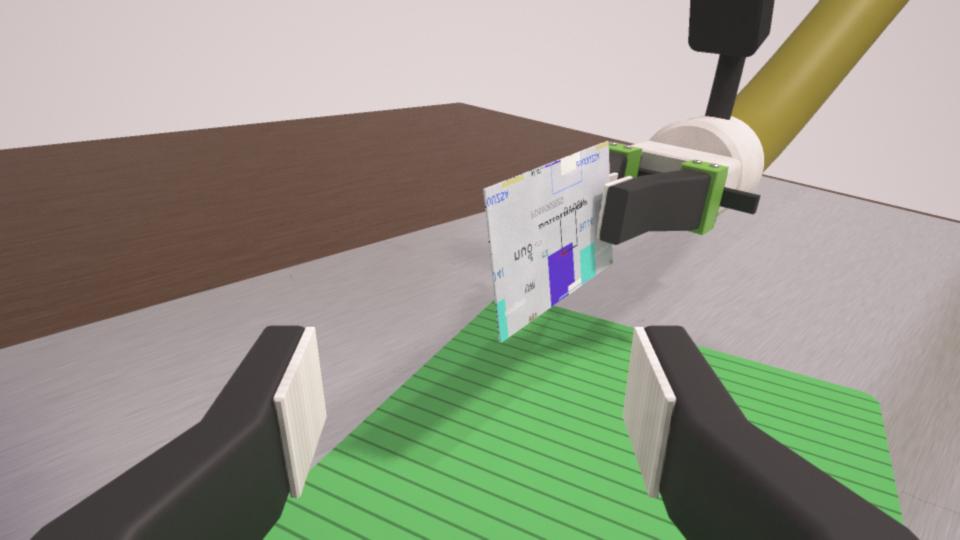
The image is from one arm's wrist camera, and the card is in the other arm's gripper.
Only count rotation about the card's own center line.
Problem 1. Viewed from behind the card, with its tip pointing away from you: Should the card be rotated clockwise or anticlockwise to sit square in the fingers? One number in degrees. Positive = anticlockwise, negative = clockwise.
11
